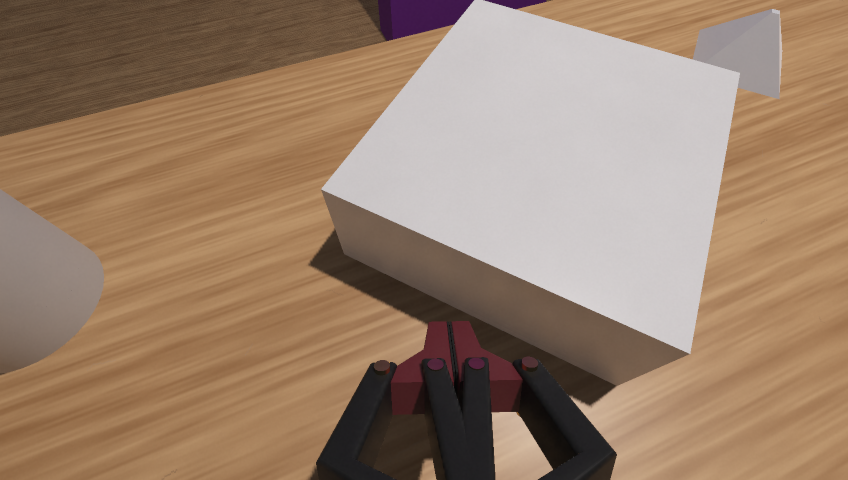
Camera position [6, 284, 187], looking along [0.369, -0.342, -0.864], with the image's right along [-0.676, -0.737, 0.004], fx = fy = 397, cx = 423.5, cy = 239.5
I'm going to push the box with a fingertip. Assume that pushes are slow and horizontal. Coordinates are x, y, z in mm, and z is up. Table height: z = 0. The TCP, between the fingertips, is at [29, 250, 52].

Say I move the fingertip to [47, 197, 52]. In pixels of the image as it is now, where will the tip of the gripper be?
[511, 217]

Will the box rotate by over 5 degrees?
No

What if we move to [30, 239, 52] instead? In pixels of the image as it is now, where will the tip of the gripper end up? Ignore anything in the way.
[471, 313]

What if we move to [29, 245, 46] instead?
[458, 330]

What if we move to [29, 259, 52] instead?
[430, 352]

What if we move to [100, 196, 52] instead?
[426, 145]

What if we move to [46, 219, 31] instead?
[471, 273]

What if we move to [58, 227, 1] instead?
[435, 292]

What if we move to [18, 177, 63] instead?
[613, 217]
